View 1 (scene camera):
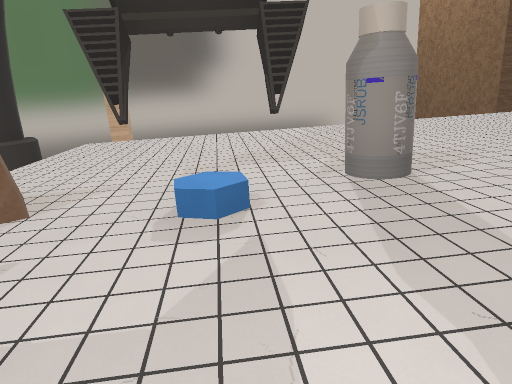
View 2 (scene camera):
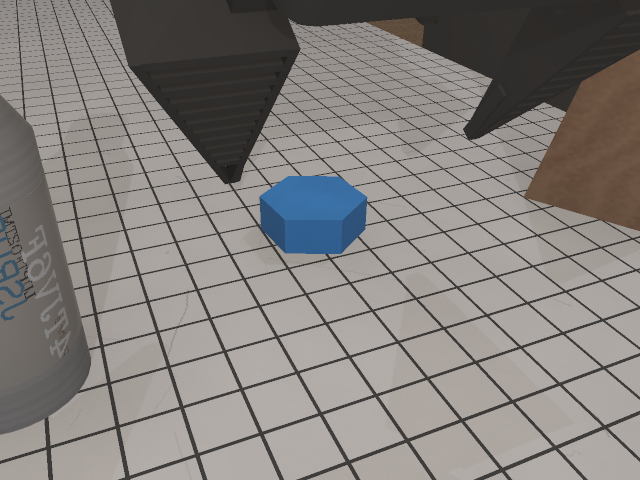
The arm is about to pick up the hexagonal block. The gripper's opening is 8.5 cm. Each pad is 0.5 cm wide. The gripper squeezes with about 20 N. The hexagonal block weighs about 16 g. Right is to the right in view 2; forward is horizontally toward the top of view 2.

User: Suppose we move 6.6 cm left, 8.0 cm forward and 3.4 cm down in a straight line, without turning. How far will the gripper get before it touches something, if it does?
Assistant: All the way
